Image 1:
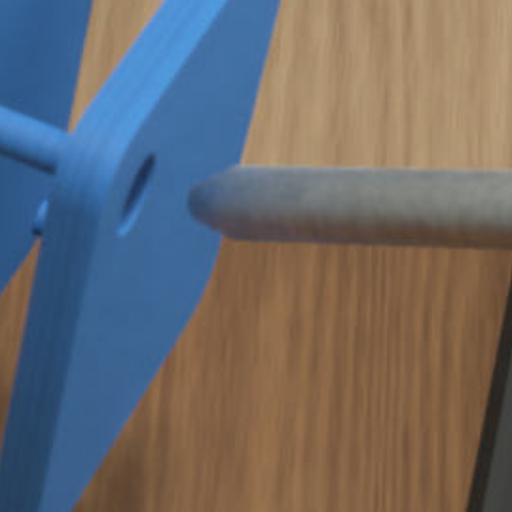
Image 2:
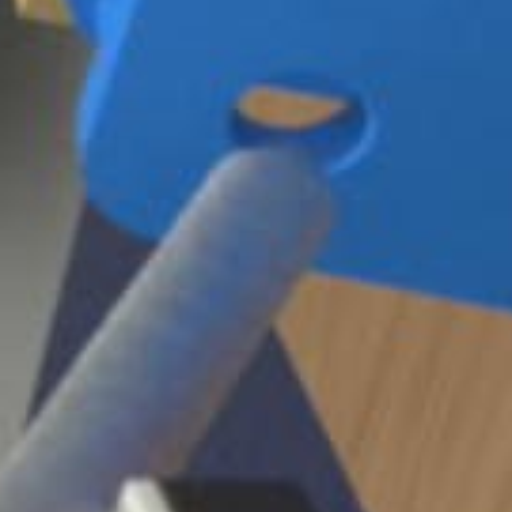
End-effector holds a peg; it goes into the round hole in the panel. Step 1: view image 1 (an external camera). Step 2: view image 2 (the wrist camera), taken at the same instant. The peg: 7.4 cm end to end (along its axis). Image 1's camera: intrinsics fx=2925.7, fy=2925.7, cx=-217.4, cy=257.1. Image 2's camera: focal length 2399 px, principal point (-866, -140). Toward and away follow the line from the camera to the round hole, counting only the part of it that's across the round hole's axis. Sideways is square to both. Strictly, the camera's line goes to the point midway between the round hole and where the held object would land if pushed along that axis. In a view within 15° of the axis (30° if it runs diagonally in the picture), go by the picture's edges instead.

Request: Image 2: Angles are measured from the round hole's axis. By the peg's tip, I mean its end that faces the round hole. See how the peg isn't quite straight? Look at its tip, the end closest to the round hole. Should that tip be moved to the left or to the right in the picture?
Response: Left
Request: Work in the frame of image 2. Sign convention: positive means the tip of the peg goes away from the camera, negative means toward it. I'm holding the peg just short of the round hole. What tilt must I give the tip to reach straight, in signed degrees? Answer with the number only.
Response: -11
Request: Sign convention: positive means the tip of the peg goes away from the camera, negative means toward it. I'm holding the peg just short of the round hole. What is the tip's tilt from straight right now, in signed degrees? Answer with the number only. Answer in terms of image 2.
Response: 11
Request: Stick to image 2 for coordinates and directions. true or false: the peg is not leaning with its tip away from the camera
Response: false
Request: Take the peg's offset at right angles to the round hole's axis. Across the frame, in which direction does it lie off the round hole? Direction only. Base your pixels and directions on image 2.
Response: left
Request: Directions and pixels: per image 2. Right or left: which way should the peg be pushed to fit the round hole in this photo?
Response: It should be pushed to the right.
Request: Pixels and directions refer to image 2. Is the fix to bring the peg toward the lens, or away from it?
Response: Away from the lens, 1.4 mm.
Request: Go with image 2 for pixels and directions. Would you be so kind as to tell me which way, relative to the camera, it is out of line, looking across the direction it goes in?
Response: Toward the camera
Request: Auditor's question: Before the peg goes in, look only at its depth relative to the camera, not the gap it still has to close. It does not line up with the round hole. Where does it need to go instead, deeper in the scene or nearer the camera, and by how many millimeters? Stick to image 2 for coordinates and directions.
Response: Deeper in the scene, 1.4 mm
